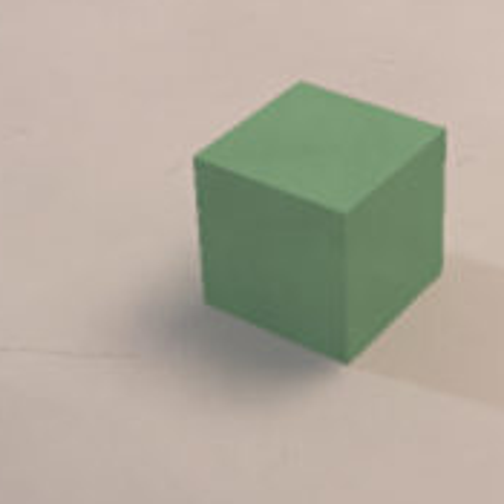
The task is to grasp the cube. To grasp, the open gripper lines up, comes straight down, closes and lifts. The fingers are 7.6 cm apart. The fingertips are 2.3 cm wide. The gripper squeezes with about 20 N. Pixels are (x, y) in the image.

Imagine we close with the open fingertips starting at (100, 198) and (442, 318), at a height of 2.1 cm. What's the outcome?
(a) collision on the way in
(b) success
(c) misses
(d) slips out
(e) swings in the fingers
b
